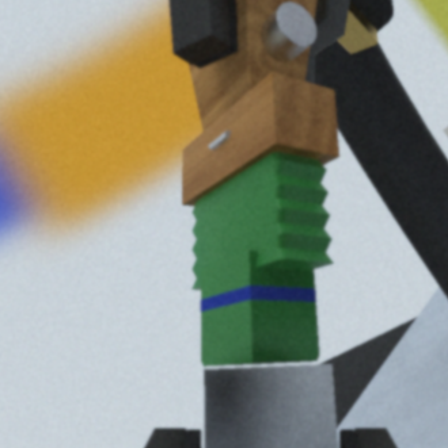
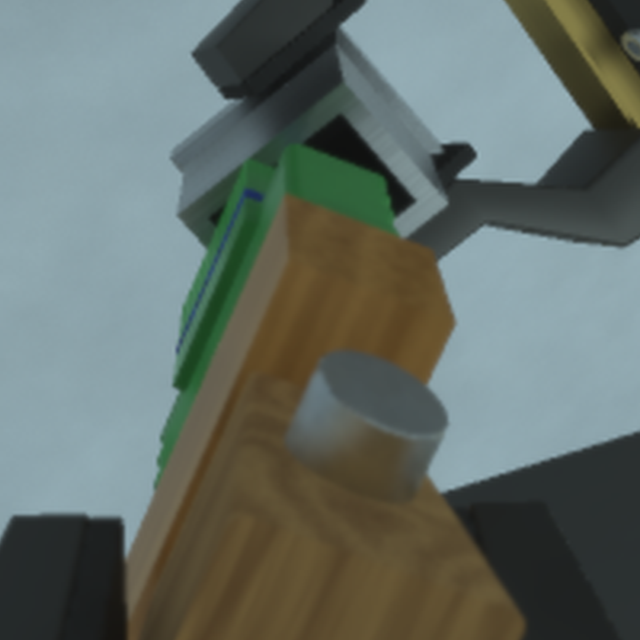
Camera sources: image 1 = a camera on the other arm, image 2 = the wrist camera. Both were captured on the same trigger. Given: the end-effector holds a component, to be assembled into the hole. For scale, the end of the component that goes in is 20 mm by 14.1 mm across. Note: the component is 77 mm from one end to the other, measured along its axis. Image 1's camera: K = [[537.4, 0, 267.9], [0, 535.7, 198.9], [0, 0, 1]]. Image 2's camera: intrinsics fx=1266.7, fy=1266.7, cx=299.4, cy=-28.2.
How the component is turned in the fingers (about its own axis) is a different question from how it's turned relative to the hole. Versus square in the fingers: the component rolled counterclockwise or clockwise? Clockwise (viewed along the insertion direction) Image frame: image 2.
clockwise
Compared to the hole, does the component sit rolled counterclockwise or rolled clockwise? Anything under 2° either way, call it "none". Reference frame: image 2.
counterclockwise
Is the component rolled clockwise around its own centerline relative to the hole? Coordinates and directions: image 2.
no
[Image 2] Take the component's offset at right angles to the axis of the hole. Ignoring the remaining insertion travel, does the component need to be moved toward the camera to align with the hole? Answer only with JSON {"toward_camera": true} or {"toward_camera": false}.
{"toward_camera": true}
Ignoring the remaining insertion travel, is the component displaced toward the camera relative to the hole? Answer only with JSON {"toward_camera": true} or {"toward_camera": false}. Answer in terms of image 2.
{"toward_camera": false}
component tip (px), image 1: (257, 364)
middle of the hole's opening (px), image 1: (263, 366)
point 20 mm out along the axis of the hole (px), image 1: (259, 254)
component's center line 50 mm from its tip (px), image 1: (250, 122)
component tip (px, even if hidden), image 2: (270, 250)
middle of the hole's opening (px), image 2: (312, 209)
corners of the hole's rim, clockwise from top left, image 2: (207, 218), (340, 112), (417, 201), (285, 304)
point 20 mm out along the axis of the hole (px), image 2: (320, 284)
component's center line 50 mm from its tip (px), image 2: (273, 510)
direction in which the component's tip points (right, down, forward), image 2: [-0.03, -0.20, 0.98]
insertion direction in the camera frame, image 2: [-0.03, -0.20, 0.98]
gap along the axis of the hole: 1 mm
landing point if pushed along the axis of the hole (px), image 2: (270, 248)
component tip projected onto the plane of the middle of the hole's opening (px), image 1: (258, 367)
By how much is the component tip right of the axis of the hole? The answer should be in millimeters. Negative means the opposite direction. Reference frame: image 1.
-1
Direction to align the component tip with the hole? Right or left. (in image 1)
right
